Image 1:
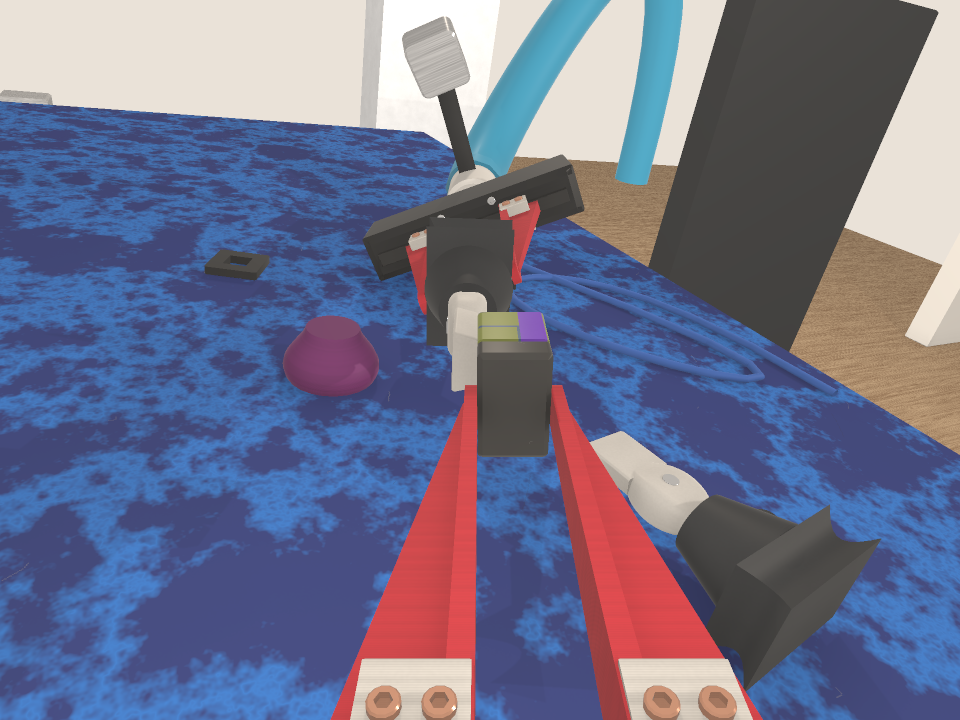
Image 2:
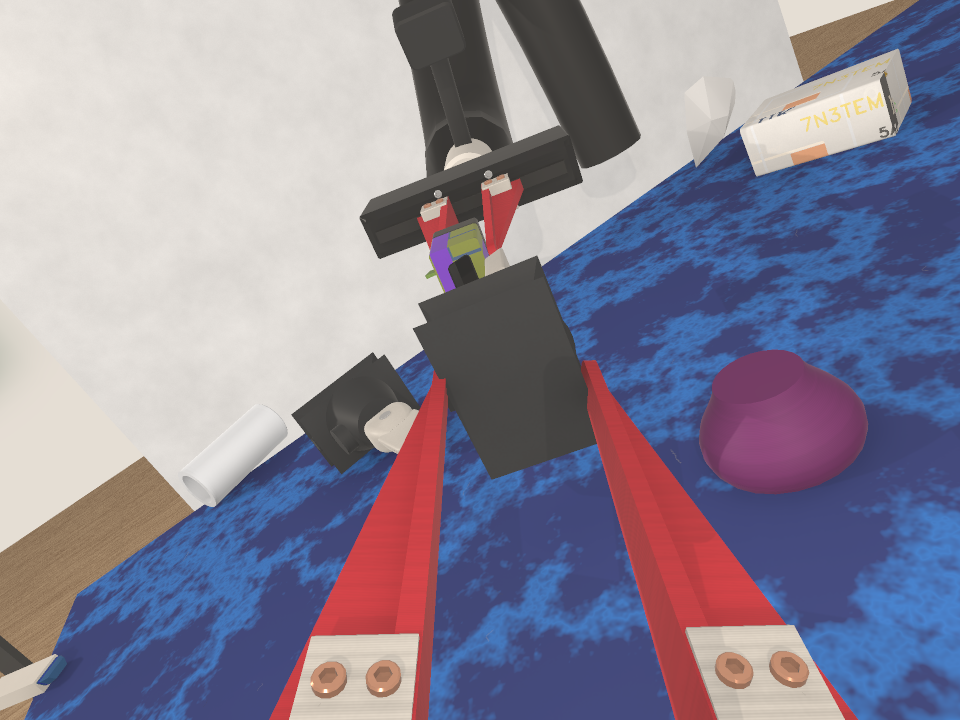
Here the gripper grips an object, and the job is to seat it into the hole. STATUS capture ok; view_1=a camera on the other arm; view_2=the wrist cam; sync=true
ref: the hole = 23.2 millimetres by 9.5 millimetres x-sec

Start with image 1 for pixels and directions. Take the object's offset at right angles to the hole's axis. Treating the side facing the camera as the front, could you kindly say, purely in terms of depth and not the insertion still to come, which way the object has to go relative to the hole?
Toward the front
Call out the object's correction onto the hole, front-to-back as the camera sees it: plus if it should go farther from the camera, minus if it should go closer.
-1 mm
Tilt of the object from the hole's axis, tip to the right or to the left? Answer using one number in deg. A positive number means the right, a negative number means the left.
0.0
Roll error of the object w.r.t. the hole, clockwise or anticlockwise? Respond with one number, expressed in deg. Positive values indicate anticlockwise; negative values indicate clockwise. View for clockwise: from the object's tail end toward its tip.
2.2
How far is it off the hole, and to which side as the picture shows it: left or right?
15 mm to the left
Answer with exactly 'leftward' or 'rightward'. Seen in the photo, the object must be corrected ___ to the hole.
rightward
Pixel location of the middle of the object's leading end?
(465, 364)
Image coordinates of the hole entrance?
(509, 360)
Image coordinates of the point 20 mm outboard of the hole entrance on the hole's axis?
(507, 337)
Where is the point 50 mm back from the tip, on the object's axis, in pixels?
(467, 311)
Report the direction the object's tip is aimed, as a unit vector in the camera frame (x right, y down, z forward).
[0.00, 0.43, -0.90]
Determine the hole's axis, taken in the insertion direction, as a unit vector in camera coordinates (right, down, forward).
[0.00, 0.43, -0.90]
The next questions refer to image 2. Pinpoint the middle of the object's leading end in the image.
(502, 274)
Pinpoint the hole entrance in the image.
(467, 283)
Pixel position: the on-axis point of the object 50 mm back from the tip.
(507, 323)
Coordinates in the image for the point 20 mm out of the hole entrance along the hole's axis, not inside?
(466, 301)
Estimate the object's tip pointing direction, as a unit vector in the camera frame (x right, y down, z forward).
[-0.01, -0.46, 0.89]
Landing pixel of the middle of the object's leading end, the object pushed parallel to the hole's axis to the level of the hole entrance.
(502, 274)
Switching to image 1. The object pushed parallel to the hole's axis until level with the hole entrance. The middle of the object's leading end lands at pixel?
(465, 364)
